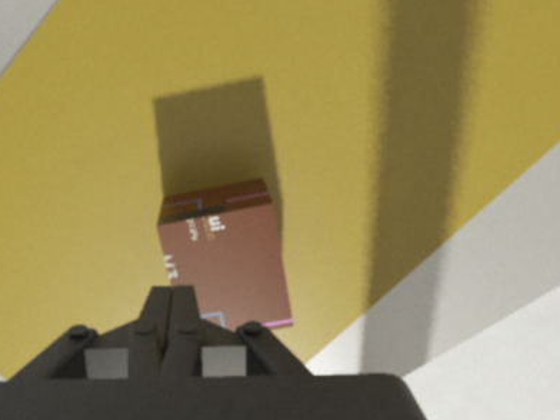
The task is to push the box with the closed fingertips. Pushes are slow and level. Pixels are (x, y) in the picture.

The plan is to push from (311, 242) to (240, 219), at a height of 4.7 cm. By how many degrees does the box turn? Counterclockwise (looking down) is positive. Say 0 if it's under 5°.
32
